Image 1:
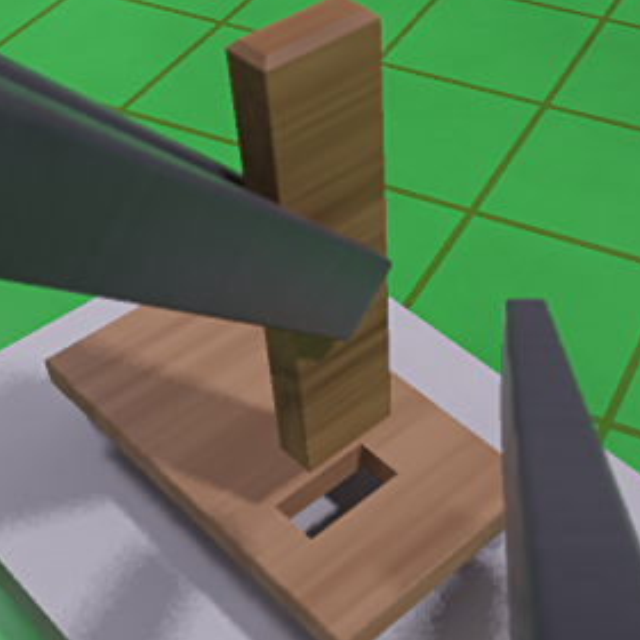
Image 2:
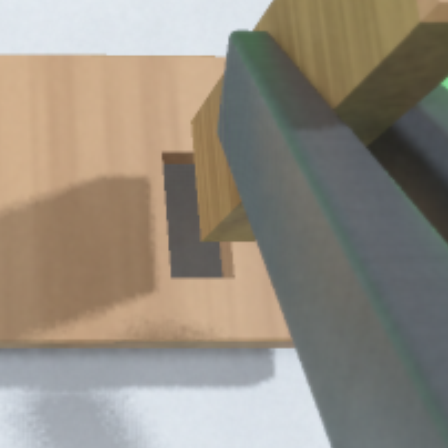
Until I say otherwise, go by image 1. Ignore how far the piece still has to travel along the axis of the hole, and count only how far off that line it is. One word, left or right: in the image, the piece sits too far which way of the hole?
right
